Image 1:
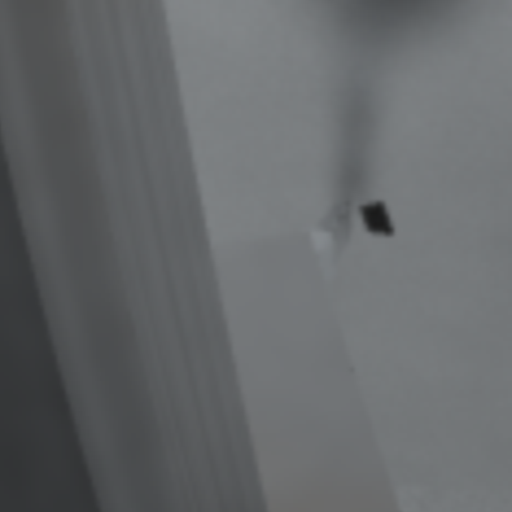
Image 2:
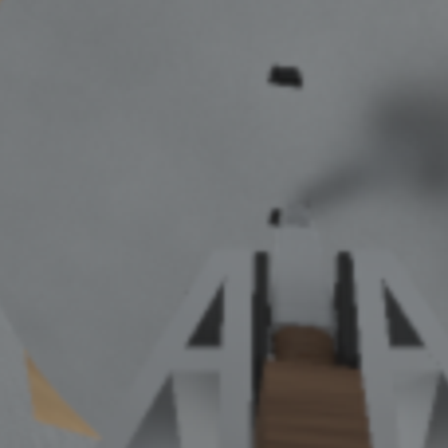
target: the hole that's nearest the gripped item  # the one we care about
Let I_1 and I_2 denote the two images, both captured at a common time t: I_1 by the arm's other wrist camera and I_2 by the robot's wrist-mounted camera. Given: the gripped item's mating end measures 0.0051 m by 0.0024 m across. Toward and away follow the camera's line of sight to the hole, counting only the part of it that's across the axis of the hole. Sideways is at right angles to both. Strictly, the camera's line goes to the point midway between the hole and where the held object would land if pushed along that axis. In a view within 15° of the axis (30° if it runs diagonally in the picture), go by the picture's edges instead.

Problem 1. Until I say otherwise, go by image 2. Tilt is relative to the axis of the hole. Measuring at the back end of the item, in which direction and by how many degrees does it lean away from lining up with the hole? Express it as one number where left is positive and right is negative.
-17°

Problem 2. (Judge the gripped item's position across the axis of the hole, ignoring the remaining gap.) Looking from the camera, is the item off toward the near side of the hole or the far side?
Near side

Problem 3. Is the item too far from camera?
No

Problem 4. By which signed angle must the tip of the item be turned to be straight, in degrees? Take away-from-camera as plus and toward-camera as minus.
-14°
